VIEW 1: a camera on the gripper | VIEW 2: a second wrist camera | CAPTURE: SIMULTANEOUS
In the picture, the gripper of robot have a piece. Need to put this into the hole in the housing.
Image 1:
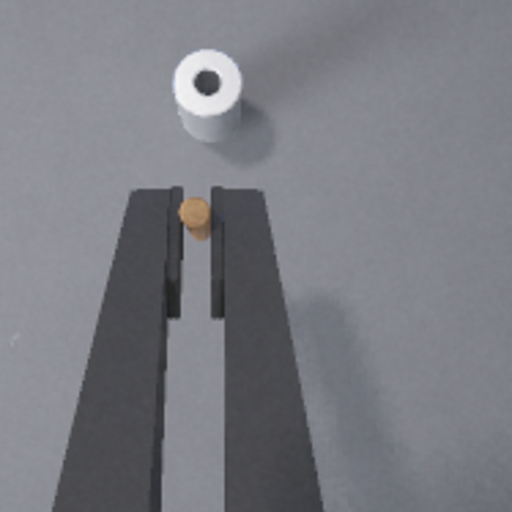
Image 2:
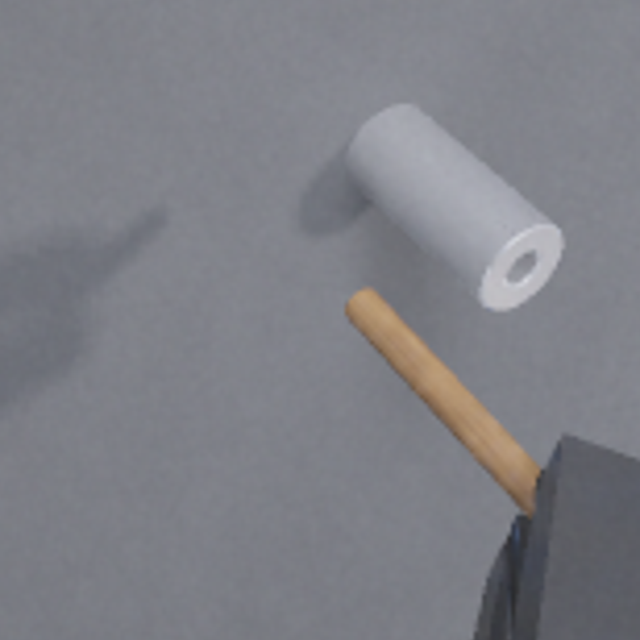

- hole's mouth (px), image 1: (207, 81)
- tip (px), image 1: (201, 229)
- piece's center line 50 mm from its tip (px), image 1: (195, 212)
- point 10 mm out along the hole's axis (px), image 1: (206, 69)
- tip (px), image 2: (359, 302)
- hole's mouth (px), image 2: (524, 269)
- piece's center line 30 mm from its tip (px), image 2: (518, 475)
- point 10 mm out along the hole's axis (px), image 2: (574, 314)
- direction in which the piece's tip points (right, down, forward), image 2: [-0.64, -0.69, 0.34]
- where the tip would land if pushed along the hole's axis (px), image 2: (352, 295)
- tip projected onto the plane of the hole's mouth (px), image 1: (201, 230)
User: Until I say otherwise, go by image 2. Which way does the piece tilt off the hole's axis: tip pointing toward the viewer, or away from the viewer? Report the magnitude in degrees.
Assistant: away, 1.0°
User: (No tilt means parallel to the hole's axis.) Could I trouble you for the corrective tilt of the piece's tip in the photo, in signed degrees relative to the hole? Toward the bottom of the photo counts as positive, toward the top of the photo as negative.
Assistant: +1.9°
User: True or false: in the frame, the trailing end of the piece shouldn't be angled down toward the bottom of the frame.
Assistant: True
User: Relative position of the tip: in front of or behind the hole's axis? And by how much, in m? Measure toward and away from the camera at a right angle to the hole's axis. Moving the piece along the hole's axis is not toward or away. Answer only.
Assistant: in front, 0.0254 m
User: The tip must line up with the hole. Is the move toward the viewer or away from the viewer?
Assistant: away
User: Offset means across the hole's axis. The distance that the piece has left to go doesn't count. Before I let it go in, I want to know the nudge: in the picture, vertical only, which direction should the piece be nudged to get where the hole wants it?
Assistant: Up
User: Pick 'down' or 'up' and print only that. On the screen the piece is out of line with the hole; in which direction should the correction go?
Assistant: up
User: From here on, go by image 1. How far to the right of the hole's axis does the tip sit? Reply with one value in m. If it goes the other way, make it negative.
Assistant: -0.0012
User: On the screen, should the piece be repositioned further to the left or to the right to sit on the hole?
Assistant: It should be repositioned further to the right.
